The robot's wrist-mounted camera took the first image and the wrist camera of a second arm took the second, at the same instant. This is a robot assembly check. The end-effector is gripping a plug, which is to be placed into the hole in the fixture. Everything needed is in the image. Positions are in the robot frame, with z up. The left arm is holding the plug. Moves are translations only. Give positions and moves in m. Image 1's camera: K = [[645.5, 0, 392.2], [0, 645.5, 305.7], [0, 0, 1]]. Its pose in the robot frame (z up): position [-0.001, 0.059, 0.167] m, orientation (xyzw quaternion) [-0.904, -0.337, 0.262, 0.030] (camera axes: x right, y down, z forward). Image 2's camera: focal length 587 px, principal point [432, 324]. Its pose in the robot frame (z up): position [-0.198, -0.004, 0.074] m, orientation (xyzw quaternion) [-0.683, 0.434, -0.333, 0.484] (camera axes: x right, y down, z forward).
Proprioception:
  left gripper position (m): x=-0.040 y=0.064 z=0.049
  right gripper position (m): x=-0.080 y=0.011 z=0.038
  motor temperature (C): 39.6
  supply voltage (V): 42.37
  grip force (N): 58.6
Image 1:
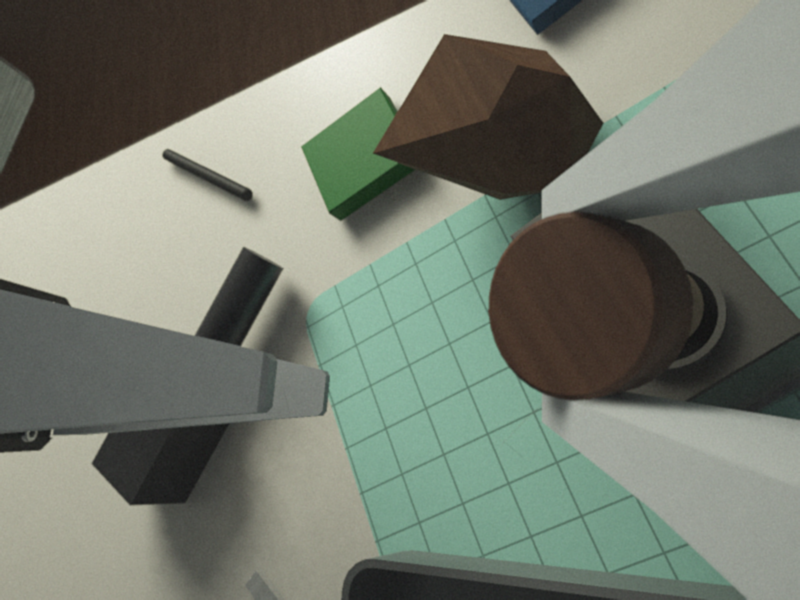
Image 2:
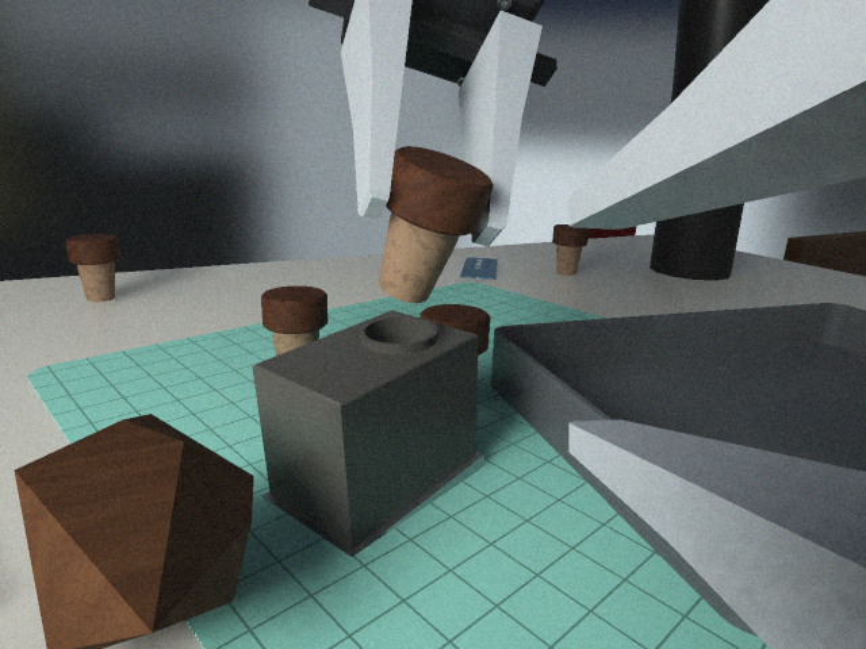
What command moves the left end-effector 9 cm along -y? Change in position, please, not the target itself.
x=0.000 y=-0.090 z=0.000

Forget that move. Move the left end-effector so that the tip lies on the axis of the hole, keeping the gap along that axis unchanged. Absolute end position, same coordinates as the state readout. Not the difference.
x=-0.042 y=0.065 z=0.049
